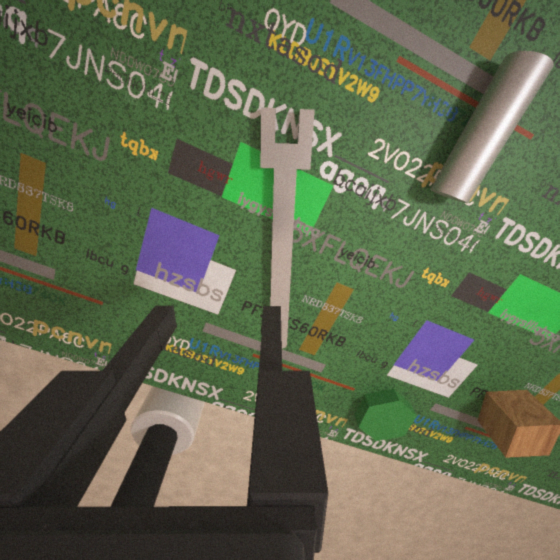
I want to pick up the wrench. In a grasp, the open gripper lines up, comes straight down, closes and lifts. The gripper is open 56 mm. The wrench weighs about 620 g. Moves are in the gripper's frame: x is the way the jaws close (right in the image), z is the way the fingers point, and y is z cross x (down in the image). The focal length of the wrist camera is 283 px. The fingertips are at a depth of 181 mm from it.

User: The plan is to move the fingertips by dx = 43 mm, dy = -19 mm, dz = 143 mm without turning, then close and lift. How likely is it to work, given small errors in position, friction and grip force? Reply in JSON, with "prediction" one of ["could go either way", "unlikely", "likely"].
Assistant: {"prediction": "likely"}

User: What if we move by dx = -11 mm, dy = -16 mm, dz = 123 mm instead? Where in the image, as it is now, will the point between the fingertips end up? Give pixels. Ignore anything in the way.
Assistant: (230, 239)

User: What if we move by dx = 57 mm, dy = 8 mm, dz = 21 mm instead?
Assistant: (304, 310)
